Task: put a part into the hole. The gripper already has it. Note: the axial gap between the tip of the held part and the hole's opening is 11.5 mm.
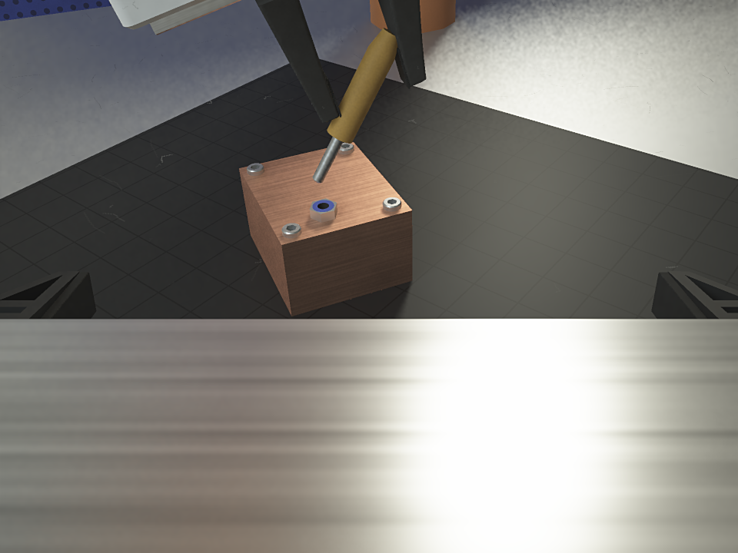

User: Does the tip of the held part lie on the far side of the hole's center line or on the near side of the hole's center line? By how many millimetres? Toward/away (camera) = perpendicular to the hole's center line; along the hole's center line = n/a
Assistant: Near side, 1.7 mm
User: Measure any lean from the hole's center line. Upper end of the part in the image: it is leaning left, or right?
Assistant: right
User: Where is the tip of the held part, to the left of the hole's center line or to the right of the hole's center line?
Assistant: Left
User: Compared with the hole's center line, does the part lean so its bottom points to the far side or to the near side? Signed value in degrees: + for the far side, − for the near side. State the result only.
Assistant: -8
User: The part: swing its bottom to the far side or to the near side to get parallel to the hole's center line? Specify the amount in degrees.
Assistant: Far side, 8°
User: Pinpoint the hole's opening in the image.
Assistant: (323, 206)
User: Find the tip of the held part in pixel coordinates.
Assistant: (316, 181)
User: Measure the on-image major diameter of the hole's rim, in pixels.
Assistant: 12 px
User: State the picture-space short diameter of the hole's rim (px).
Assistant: 6 px
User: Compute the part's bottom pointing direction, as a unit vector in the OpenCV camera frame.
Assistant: [-0.46, 0.79, 0.41]
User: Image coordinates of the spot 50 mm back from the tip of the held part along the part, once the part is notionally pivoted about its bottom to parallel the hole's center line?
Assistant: (302, 39)
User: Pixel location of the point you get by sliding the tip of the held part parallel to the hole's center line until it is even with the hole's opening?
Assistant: (319, 208)
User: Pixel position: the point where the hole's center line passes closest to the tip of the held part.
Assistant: (320, 178)
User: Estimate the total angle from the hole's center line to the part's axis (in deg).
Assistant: 31°
